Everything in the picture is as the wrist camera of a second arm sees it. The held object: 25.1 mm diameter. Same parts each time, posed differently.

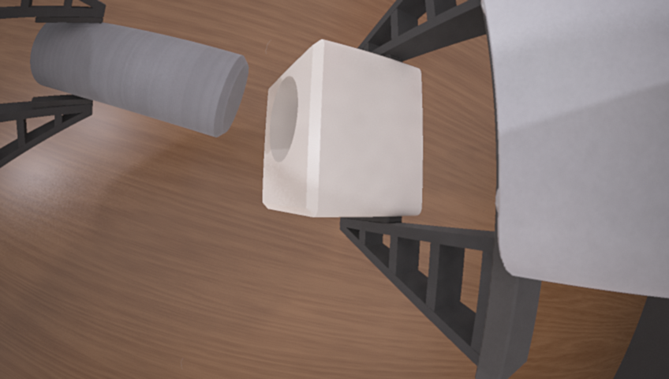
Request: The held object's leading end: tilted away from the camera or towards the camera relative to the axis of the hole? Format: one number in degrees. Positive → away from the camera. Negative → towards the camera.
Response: -18.5
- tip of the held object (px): (236, 98)

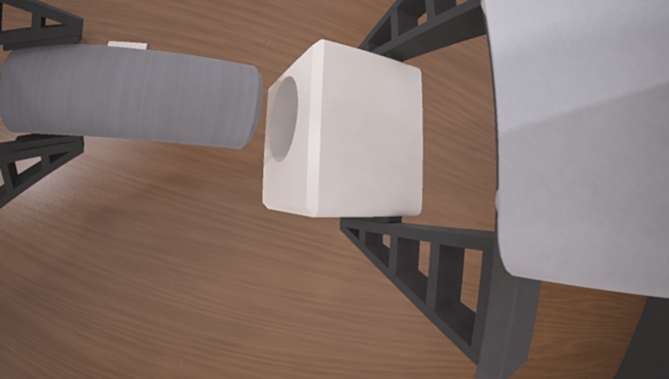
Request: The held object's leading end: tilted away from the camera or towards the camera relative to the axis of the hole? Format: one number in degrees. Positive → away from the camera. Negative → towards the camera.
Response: 2.7
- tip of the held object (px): (251, 108)

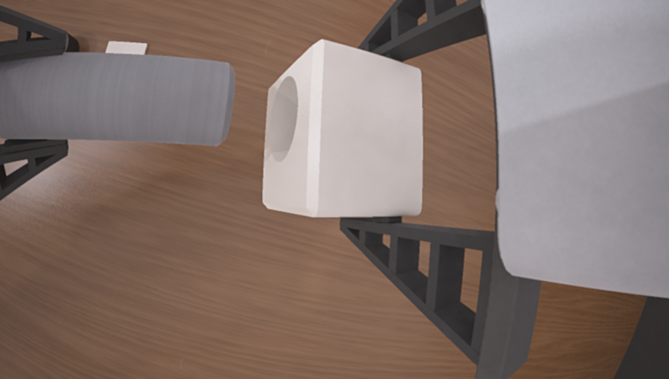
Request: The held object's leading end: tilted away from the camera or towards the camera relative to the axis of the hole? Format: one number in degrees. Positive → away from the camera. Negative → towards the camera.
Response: 0.0
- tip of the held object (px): (228, 104)

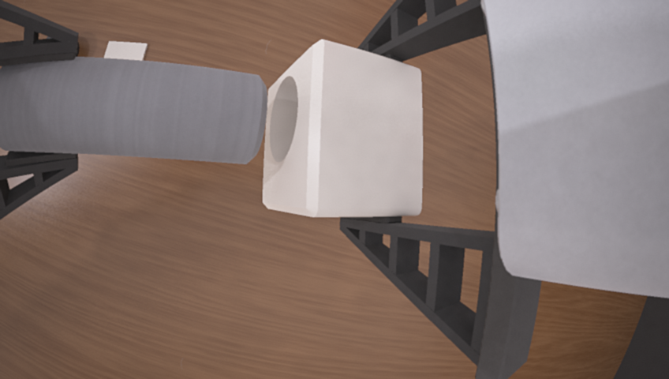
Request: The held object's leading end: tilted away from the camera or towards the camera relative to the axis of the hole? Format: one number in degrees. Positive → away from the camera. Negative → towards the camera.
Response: 0.5
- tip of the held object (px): (256, 120)

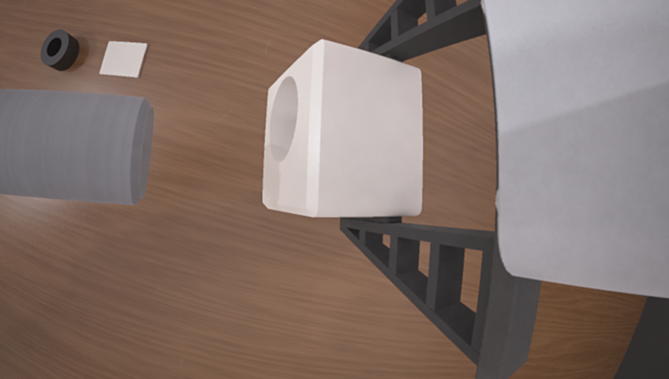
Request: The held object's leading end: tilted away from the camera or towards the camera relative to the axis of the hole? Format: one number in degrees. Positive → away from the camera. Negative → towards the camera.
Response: 0.4
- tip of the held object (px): (147, 152)

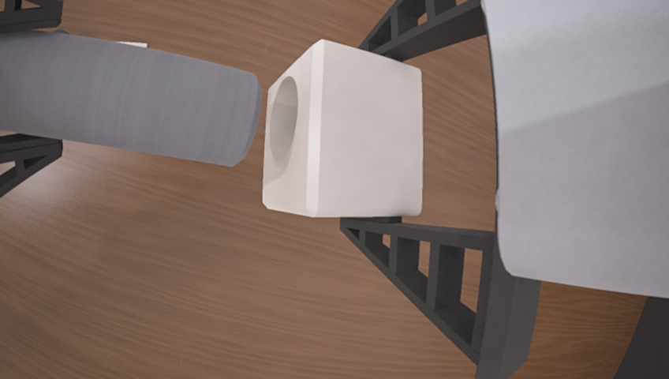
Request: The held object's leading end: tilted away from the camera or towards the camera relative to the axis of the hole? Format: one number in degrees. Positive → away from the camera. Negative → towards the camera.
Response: 3.4
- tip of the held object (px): (247, 121)

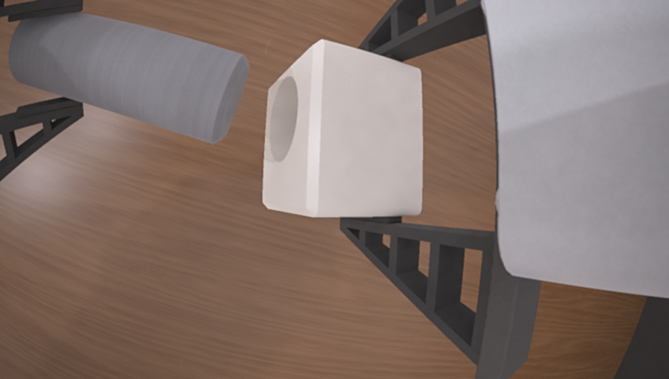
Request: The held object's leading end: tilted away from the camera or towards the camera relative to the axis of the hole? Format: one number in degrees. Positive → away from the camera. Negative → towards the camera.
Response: -14.7
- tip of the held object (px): (235, 101)

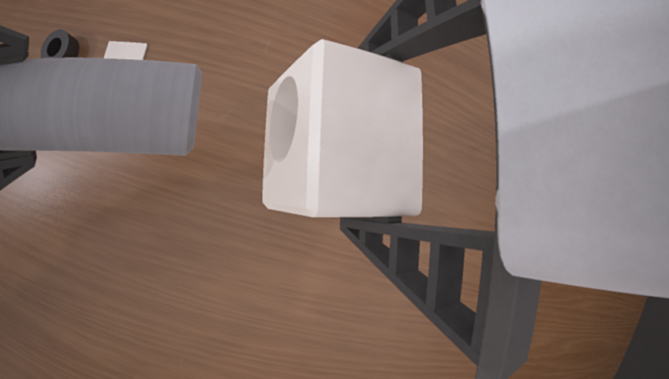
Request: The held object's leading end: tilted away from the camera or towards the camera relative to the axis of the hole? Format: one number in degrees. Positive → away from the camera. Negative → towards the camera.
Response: 0.0
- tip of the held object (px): (196, 110)
